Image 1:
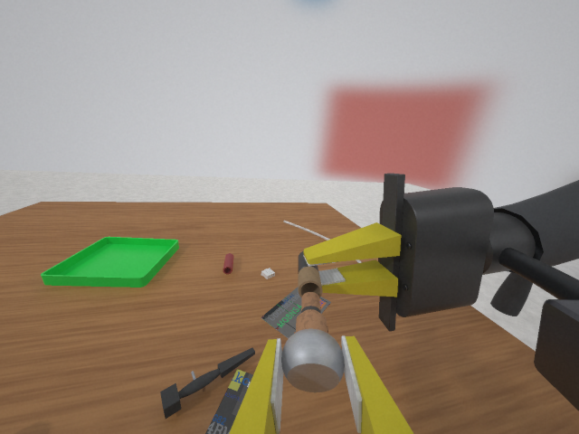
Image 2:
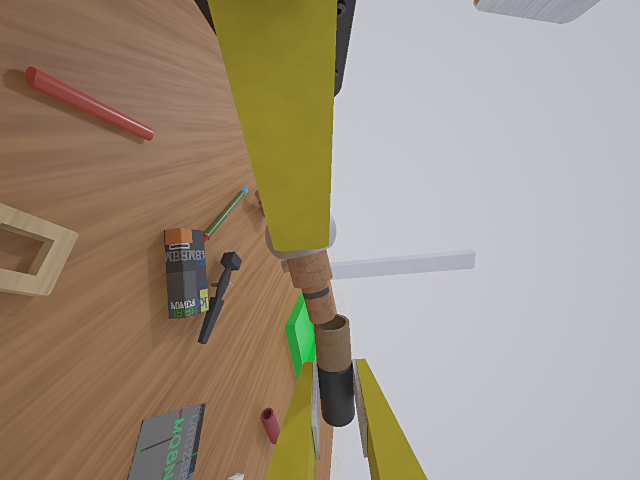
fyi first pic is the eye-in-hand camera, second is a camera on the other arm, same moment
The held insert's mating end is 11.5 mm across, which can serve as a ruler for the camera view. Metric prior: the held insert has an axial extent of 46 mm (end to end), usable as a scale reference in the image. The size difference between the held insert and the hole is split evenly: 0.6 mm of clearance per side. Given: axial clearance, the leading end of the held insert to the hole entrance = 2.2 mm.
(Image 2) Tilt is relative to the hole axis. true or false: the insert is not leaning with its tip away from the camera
true
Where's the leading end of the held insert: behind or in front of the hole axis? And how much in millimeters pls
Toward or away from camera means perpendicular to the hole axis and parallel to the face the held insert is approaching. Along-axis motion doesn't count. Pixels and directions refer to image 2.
0.3 mm behind
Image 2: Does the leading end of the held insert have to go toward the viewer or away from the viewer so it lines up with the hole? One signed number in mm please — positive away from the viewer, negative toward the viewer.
-0.3
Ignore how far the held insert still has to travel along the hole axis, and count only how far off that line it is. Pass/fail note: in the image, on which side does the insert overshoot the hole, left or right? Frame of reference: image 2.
Left
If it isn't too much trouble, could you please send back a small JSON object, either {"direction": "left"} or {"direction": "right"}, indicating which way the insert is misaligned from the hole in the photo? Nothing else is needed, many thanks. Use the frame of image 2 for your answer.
{"direction": "left"}
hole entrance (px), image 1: (310, 291)
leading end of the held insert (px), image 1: (310, 298)
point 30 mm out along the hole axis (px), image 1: (314, 327)
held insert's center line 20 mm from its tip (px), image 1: (311, 326)
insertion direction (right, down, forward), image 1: [0.04, -0.29, 0.96]
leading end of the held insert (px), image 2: (322, 317)
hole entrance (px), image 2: (331, 322)
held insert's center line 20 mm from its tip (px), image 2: (311, 274)
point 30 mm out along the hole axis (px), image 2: (326, 255)
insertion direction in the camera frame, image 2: [0.08, 0.98, 0.16]
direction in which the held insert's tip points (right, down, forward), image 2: [0.24, 0.97, 0.10]
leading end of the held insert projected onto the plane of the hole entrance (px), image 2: (323, 322)
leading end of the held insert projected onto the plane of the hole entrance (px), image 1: (310, 295)
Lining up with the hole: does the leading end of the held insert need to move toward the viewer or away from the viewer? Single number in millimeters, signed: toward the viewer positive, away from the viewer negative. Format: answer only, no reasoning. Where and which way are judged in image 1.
3.6
